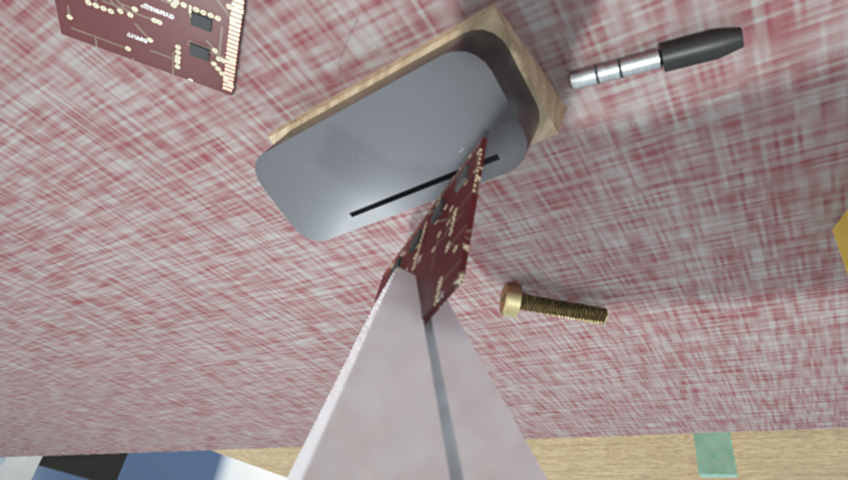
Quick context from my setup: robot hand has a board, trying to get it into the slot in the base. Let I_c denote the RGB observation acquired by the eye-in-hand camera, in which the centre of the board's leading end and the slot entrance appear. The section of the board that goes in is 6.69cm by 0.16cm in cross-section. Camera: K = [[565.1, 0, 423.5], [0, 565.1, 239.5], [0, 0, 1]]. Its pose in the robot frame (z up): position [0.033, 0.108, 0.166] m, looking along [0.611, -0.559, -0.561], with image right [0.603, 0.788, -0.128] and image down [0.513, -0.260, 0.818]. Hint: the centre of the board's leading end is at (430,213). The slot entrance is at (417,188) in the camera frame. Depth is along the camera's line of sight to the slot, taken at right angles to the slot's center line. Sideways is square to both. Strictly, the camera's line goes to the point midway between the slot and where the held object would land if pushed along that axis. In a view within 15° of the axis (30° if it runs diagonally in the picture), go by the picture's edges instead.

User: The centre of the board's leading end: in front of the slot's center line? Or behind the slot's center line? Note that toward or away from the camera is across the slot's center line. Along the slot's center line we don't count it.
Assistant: in front
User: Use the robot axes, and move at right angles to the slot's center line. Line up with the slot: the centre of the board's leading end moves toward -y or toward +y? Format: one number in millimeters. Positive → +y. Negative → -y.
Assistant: -9.7
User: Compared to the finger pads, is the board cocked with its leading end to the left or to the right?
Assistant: right
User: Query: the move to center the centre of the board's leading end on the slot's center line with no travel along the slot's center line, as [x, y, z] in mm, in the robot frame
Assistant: [-3.6, -9.7, -1.4]
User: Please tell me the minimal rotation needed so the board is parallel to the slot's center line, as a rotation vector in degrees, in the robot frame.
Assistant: [8, -6, 3]
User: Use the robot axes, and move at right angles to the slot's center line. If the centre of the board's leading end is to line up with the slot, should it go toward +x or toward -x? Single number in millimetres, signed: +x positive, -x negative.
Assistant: -3.6
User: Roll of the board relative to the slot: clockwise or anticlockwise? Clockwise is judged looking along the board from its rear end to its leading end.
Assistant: anticlockwise
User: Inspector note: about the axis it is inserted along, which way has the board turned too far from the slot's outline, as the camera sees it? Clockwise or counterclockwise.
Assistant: counterclockwise
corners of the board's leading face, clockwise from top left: (480,139), (485,142), (389,273), (385,271)
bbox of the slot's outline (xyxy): [350, 154, 498, 216]
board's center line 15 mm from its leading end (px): (422,240)
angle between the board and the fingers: 20°
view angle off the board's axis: 36°
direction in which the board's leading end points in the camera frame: [0.16, -0.61, 0.78]
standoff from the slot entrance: 15.8 mm
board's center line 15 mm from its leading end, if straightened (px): (414,239)
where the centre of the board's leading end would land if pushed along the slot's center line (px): (444,188)
